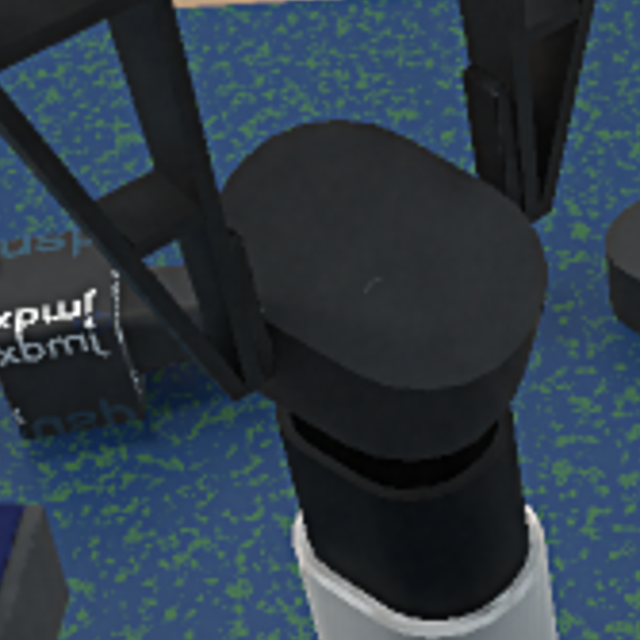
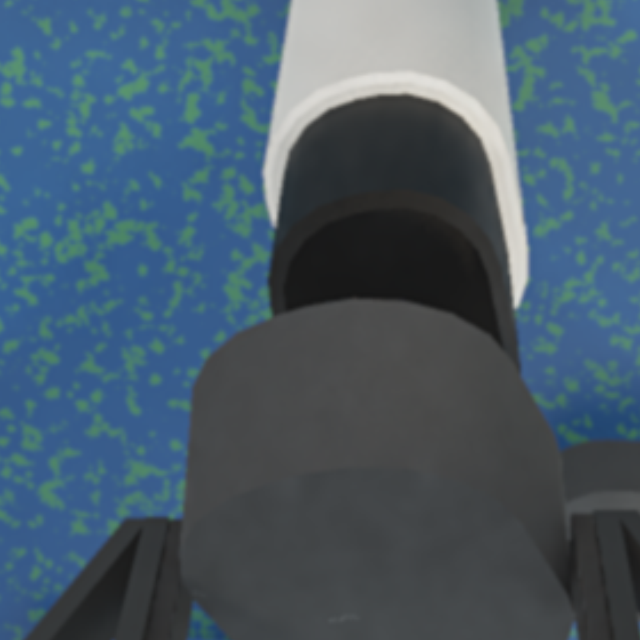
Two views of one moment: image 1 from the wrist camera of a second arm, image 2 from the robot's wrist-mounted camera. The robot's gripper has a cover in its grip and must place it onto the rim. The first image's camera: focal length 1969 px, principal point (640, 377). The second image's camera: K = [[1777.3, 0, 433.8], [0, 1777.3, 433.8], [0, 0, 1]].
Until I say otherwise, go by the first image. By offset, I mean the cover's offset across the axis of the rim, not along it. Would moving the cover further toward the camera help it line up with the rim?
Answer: No

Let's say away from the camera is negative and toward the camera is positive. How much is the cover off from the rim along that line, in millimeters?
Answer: +1 mm

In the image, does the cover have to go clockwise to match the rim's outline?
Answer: Yes.

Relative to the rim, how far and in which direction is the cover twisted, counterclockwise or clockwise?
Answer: It's twisted 11° counterclockwise.

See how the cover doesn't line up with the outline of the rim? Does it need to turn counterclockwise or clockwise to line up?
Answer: clockwise

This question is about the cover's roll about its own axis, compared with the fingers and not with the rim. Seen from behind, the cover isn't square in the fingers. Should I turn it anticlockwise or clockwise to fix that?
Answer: clockwise

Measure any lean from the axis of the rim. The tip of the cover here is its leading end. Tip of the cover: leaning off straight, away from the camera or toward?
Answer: Away

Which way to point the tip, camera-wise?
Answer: Toward the camera.

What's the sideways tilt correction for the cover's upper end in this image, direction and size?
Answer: Left, 10°

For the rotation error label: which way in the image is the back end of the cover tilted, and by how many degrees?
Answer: Right, 10°

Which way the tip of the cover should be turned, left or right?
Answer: It should be turned to the right.
